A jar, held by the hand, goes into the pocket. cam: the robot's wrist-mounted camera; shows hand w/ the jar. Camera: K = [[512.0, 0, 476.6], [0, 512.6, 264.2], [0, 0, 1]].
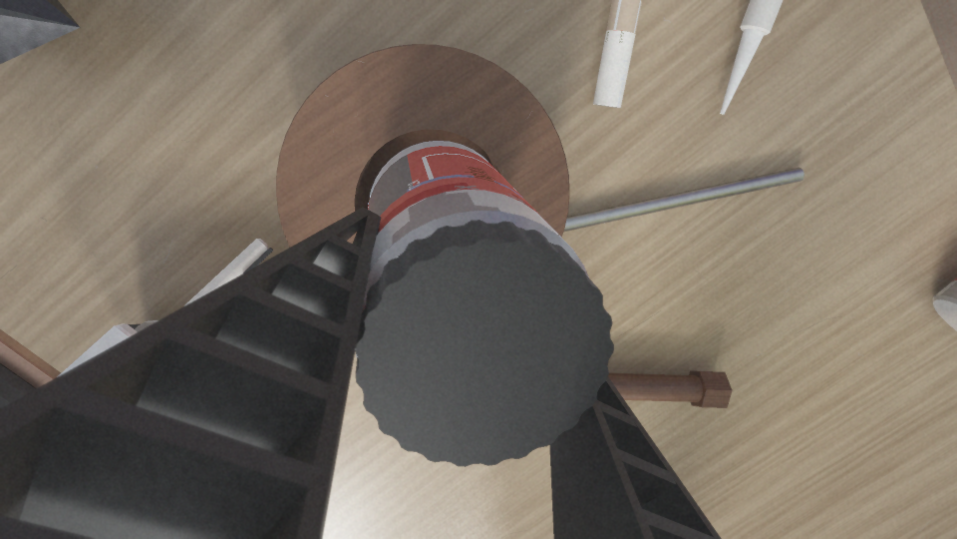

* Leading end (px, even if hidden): [438, 209]
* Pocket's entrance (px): [432, 208]
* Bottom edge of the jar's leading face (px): [439, 268]
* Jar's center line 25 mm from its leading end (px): [444, 228]
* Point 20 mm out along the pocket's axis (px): [432, 219]
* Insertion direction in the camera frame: [-0.09, -0.33, 0.94]
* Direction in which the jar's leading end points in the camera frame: [-0.16, -0.37, 0.92]
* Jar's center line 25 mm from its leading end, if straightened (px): [439, 225]
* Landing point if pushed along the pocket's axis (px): [437, 203]

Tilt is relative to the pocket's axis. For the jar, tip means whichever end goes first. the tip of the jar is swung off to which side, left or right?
left

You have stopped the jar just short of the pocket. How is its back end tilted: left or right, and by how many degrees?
Right, 4.0°

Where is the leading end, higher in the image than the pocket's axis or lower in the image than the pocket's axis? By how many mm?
2 mm higher

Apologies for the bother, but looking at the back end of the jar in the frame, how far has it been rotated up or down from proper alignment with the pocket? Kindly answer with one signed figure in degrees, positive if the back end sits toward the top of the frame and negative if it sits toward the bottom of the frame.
-2.5°

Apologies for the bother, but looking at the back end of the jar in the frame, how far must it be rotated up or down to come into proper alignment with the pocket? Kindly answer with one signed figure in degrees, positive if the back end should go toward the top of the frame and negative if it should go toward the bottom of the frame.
+2.5°
